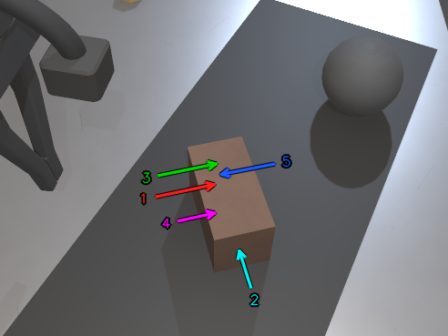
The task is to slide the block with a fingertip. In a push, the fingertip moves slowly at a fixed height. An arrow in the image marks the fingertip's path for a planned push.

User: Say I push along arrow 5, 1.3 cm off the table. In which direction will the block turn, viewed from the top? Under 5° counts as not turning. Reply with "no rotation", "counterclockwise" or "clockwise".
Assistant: counterclockwise
